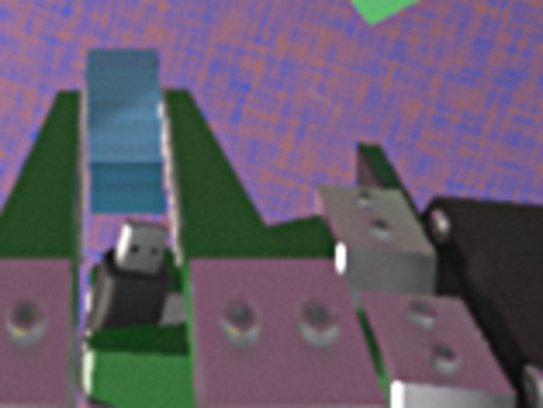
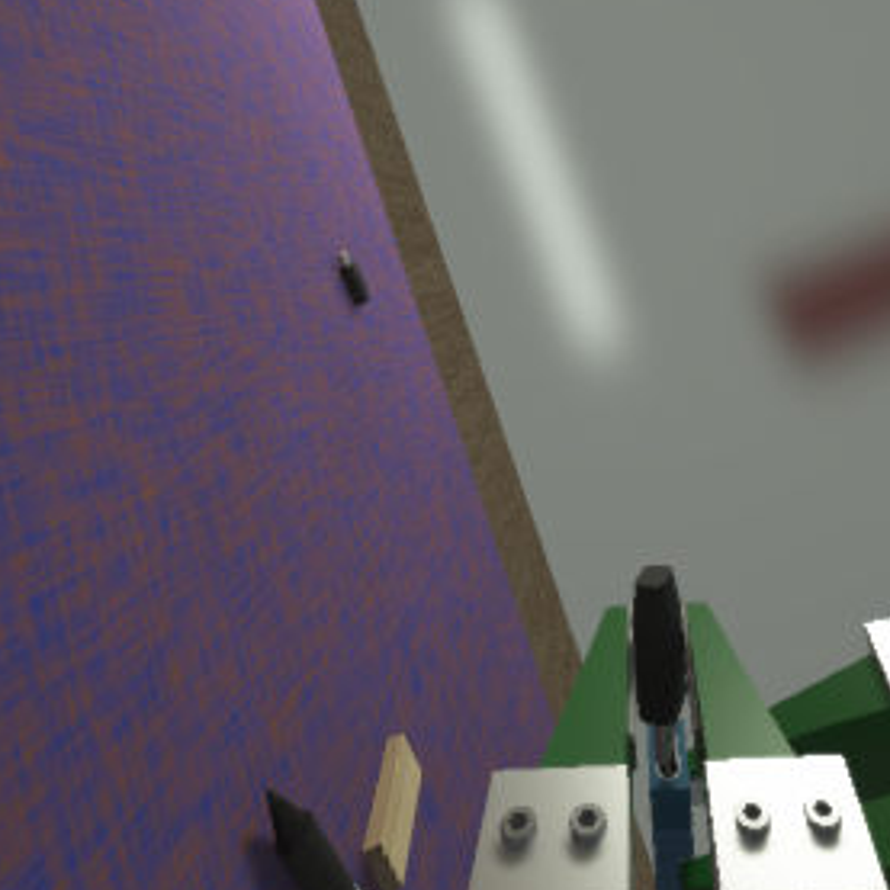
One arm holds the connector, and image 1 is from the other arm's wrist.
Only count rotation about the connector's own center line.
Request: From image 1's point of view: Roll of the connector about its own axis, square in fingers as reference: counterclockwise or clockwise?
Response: Counterclockwise

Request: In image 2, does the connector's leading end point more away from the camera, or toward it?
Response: Away
